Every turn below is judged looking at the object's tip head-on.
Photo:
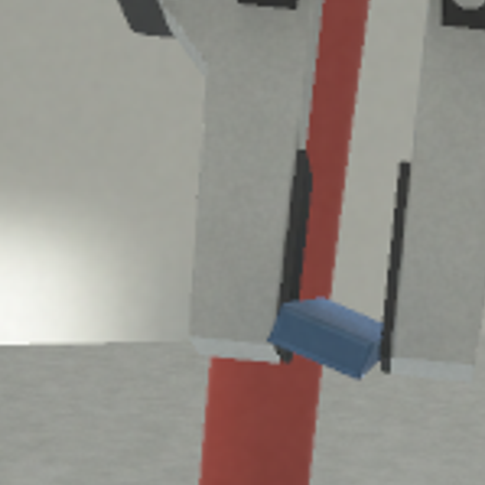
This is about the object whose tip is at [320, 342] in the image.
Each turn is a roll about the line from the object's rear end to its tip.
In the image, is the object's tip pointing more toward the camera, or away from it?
Toward

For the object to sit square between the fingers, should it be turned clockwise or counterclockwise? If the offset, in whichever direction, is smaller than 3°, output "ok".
Counterclockwise
